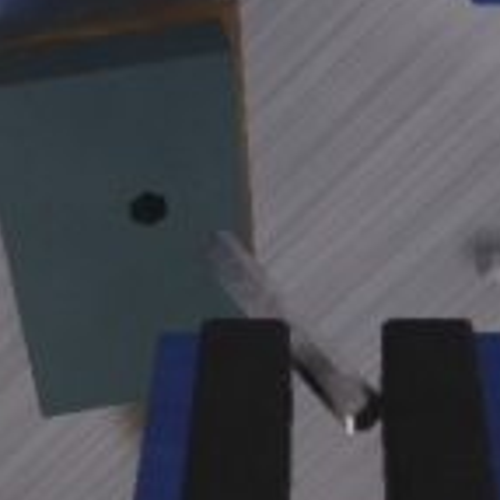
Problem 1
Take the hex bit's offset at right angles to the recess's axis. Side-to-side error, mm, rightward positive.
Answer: 7.4 mm
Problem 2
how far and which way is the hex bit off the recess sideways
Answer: 7.4 mm right
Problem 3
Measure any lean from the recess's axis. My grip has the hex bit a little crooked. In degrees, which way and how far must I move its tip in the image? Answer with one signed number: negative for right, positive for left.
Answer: -18°
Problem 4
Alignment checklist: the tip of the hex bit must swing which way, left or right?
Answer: right
